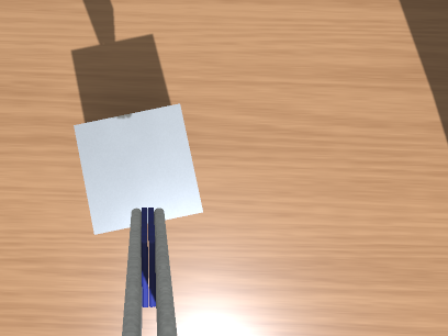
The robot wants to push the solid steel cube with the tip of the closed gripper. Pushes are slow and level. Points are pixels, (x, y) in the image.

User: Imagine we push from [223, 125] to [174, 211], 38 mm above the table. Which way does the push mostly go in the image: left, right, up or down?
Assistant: down

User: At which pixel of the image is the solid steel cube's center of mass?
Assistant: [138, 161]

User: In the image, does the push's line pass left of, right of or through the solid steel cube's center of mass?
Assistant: Right of it

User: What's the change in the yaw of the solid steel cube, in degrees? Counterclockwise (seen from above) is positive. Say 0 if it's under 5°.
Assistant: -29
